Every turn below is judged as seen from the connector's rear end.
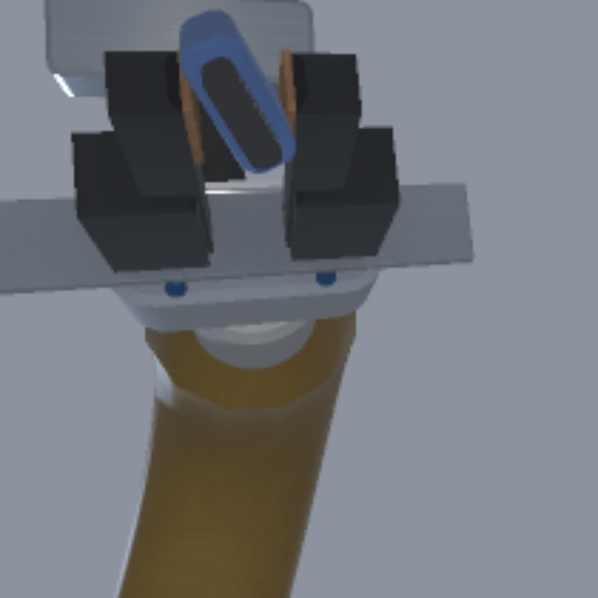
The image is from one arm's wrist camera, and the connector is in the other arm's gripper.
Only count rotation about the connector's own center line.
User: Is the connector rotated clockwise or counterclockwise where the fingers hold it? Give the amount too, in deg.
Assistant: Clockwise, 25.3°

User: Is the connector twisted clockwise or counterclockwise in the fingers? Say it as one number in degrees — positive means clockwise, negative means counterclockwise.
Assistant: +25.3

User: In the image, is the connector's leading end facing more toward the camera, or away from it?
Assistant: Toward
